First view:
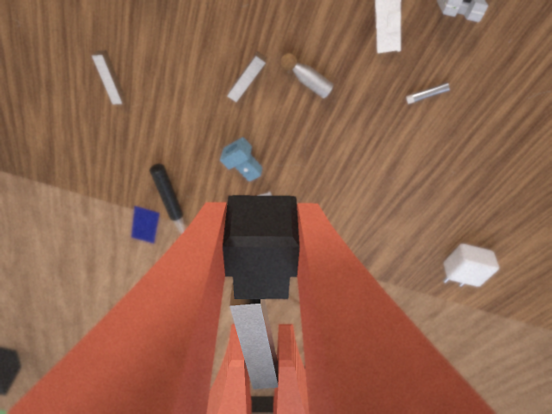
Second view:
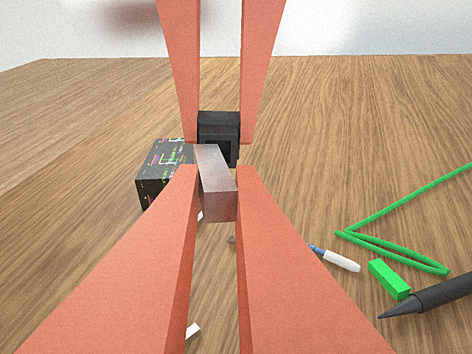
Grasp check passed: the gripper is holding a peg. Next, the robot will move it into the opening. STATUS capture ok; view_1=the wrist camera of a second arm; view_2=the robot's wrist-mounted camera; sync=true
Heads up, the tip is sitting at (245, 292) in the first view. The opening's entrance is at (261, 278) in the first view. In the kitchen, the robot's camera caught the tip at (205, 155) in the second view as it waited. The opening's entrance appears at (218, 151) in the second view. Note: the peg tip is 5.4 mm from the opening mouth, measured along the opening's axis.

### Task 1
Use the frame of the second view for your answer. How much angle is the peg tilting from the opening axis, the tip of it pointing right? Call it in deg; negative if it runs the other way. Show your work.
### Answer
Tip at (205, 155)
30 mm back along its center line: (215, 188)
If it were straight, that would be at (200, 200)
The difference has a component of 14.5 px right
At about 3.61 px/mm, that's 14.5 / 3.61 = 4.0 mm
Its tail end leans asin(4.0 / 30) = 8° that way, so its tip points left
=> -8
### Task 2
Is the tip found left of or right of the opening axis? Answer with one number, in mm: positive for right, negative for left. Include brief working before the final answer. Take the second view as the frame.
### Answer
Tip at (205, 155), opening at (218, 151)
Gap along the axis ≈ 5.4 mm
Pushed straight in, it lands at (206, 149)
Its miss has a component of 12.2 px left
Scale that way ≈ 2.71 px/mm
Offset = 12.2 / 2.71 = 4.5 mm
=> -4.5
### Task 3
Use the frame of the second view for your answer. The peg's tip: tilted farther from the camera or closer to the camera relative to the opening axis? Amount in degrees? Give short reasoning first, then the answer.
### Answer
Tip at (205, 155)
30 mm back along its center line: (215, 188)
If it were straight, that would be at (200, 200)
The difference has a component of 11.8 px closer to the camera
At about 3.08 px/mm, that's 11.8 / 3.08 = 3.8 mm
Its tail end leans asin(3.8 / 30) = 7° that way, so its tip points farther from the camera
=> 7° farther
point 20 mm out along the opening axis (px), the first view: (261, 318)
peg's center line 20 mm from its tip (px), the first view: (256, 337)
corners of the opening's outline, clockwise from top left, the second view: (205, 139), (231, 140), (230, 163), (205, 162)
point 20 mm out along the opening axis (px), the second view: (217, 177)
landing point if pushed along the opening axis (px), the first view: (245, 281)
